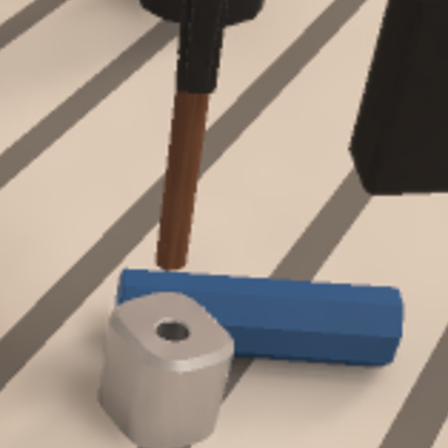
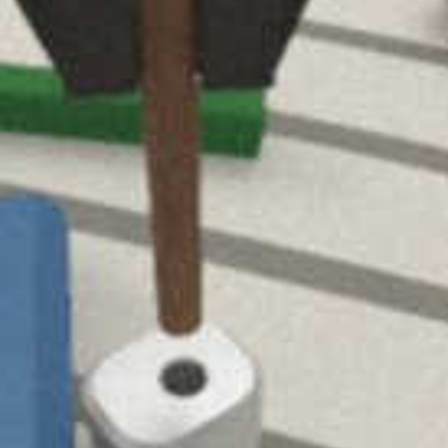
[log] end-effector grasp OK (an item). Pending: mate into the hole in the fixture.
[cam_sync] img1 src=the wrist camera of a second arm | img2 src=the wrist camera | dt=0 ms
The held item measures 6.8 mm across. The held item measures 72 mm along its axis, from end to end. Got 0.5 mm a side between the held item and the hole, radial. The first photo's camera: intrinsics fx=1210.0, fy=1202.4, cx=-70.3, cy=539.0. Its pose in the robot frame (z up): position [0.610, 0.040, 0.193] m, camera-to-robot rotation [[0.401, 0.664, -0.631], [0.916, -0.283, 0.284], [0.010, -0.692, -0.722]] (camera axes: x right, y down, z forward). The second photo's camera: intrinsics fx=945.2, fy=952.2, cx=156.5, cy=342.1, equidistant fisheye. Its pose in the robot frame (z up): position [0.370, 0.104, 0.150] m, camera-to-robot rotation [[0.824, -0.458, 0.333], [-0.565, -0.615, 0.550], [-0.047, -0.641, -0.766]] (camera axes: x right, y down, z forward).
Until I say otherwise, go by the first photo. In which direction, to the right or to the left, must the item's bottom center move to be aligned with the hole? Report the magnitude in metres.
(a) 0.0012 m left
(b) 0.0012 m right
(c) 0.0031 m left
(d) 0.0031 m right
d

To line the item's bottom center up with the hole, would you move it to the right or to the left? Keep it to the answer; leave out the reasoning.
right
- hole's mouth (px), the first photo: [172, 329]
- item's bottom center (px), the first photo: [170, 263]
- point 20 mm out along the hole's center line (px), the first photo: [186, 255]
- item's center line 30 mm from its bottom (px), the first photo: [186, 137]
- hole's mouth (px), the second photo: [184, 377]
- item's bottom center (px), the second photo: [180, 321]
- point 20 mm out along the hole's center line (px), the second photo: [180, 294]
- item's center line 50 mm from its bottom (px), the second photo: [167, 39]
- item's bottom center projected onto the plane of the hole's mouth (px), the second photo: [183, 392]
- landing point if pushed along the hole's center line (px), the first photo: [158, 327]
